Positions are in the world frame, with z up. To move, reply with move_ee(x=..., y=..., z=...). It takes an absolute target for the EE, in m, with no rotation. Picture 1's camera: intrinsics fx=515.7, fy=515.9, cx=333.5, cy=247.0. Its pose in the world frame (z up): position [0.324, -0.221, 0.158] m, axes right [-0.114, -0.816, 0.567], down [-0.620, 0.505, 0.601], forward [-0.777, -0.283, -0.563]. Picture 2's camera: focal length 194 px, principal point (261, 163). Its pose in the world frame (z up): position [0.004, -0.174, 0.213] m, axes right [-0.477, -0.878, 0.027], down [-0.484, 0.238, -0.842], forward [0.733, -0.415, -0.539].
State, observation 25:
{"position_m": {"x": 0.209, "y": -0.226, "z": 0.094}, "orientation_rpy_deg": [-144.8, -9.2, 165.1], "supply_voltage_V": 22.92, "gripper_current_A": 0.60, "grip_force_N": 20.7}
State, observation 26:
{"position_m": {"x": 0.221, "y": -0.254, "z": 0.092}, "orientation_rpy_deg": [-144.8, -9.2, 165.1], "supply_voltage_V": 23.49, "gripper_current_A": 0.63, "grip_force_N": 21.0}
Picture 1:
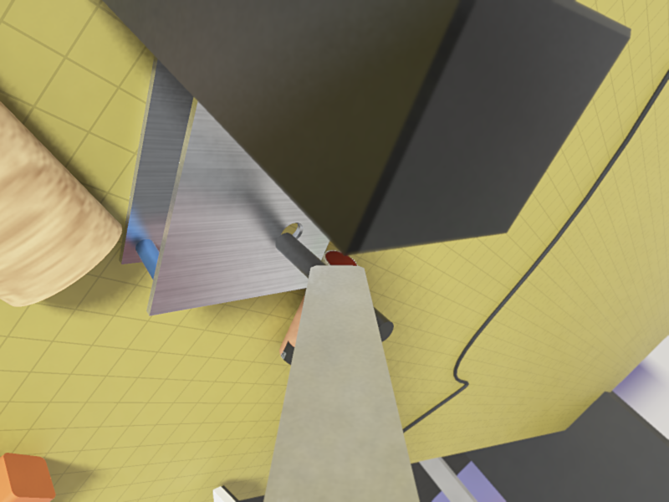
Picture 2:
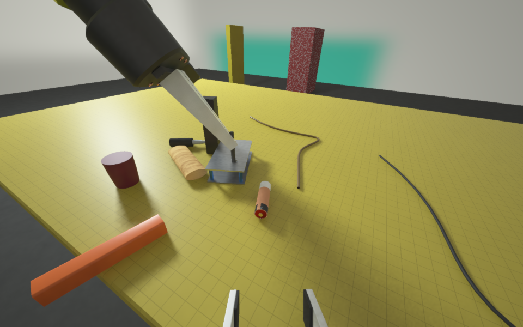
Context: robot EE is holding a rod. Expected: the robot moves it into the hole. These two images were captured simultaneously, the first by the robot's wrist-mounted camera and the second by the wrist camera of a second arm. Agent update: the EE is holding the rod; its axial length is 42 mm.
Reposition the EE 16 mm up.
move_ee(x=0.221, y=-0.254, z=0.108)

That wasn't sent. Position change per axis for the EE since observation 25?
{"x": 0.012, "y": -0.028, "z": -0.002}
